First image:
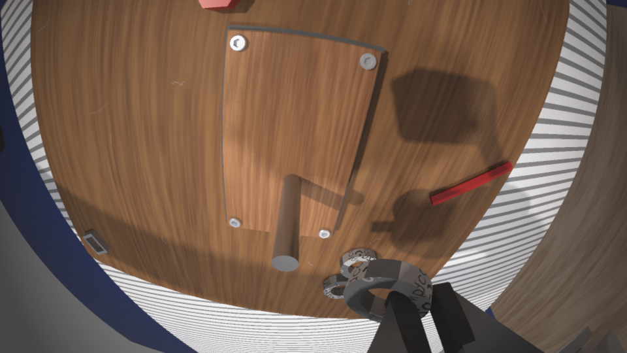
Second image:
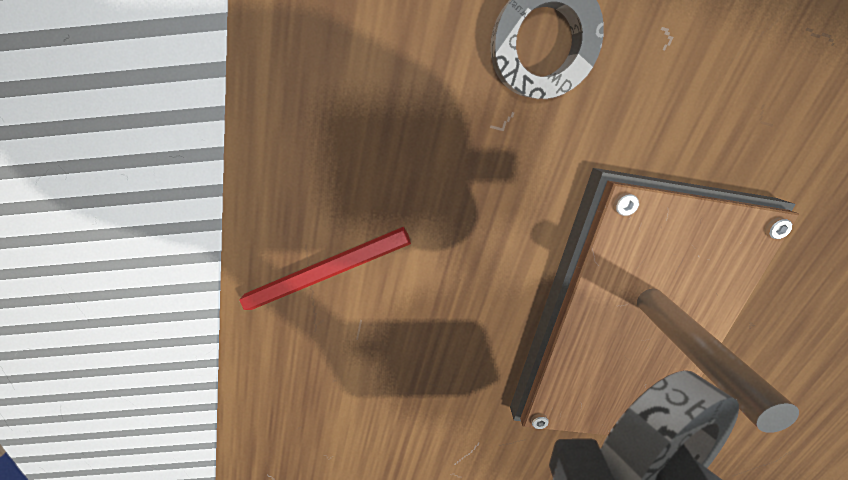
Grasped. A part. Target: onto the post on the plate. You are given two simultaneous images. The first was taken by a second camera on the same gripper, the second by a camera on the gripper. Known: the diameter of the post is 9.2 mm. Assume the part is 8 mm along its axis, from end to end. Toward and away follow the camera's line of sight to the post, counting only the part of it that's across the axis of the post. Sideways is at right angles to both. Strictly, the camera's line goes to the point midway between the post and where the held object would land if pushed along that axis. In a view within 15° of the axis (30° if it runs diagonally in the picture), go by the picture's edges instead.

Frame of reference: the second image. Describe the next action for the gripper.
Tilt the part's rear end 17° to the left and 18° nearer to the camera, pivoting on its leading end. Shift the part 22 mm to the right and 29 mm further from the camera. Then slide it straight on.
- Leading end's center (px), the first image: (390, 286)
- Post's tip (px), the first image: (285, 263)
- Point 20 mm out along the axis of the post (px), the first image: (281, 318)
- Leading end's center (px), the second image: (647, 430)
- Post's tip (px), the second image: (777, 418)
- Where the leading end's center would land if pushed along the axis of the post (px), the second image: (628, 401)
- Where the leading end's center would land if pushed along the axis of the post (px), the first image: (385, 269)

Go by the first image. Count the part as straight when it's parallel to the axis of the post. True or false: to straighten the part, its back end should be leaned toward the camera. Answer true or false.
false
